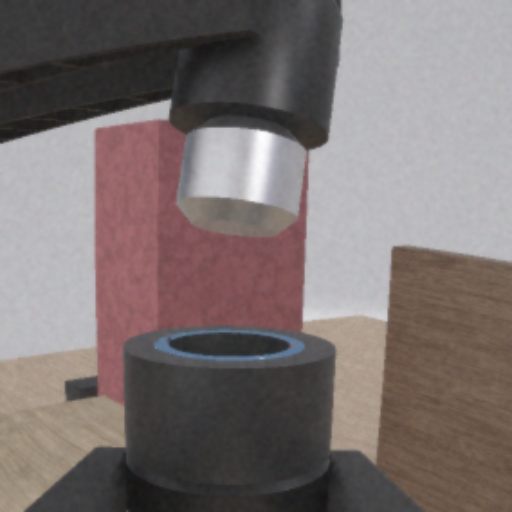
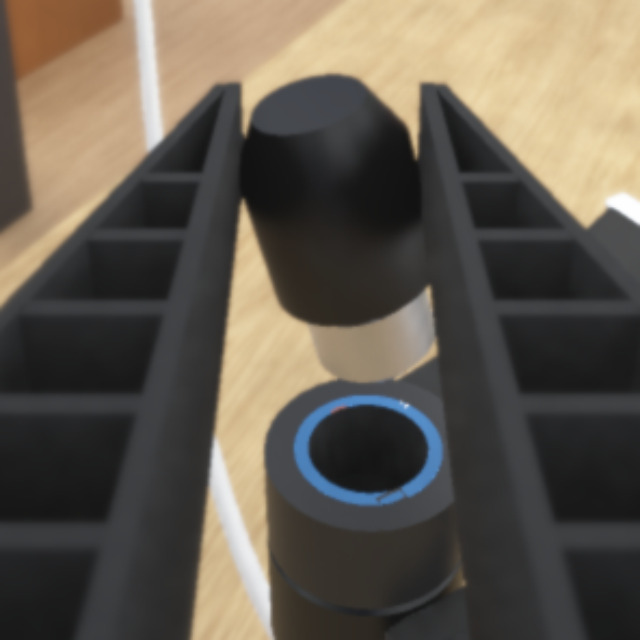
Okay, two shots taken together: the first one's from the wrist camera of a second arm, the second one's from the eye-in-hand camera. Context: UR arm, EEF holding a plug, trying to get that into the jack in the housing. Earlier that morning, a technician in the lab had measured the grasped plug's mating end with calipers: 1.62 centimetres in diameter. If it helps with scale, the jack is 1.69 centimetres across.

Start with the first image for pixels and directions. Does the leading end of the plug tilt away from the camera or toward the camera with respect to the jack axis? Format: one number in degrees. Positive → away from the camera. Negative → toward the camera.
-12

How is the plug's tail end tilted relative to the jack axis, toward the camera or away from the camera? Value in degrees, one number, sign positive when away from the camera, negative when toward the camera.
12

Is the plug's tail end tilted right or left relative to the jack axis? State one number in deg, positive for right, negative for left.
7

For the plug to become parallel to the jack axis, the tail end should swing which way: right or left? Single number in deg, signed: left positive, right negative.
7

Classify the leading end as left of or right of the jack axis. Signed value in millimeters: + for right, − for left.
0.4

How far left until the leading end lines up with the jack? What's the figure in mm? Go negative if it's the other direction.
0.4

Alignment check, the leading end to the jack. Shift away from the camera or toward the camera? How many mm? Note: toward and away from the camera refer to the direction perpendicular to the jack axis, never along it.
away, 1.7 mm
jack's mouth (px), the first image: [229, 344]
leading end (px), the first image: [234, 228]
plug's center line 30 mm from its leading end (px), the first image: [263, 24]
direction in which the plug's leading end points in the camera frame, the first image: [-0.13, 0.99, 0.10]
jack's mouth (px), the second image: [368, 447]
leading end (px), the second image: [379, 352]
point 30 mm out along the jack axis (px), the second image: [372, 273]
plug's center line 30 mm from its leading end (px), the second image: [326, 166]
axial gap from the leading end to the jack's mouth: 16.0 mm
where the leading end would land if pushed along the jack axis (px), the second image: [377, 440]
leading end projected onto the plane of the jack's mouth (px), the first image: [232, 346]
